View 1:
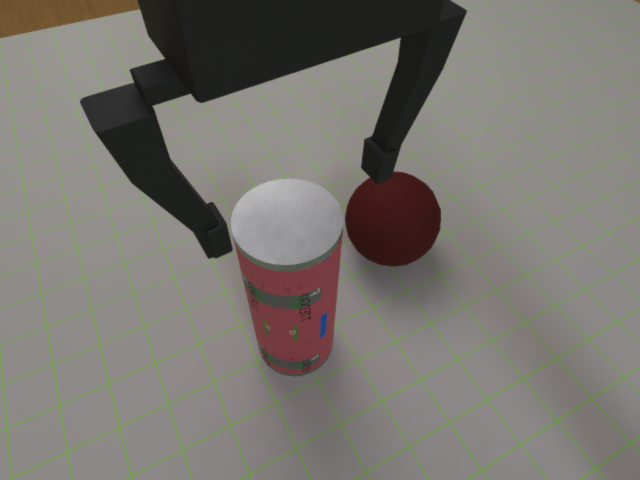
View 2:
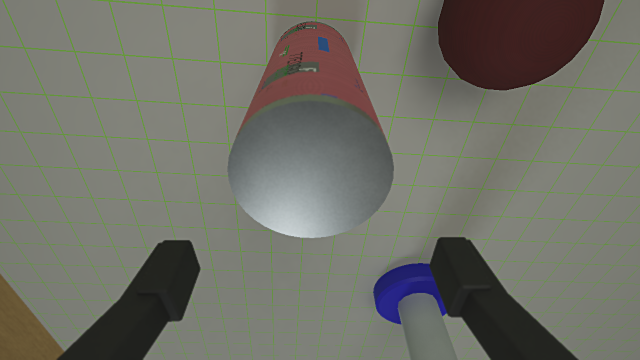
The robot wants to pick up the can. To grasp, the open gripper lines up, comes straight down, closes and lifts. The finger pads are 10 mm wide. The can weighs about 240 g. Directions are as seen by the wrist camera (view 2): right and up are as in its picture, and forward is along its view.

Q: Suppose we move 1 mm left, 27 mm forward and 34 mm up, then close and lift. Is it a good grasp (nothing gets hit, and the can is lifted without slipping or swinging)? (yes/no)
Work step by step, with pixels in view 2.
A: Open fingertips: (223, 147) and (404, 146)
Their height above the table: 112 mm
Way in: clear.
The fingers overlap it by 22 mm from their tips.
Width at the pads: 52 mm
Once gripped, the pads press on it head-on.
Weight: about 240 g
Center of mass: (311, 101), 2 mm horizontally from the middle of where it's gripped
The pads can hold that.
Answer: yes

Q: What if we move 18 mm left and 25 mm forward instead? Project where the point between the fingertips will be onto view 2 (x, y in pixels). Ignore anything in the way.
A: (267, 237)

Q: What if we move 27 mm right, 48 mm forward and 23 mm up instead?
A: (378, 176)

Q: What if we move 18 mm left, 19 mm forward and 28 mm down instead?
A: (266, 320)

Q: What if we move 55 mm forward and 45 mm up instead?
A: (318, 130)
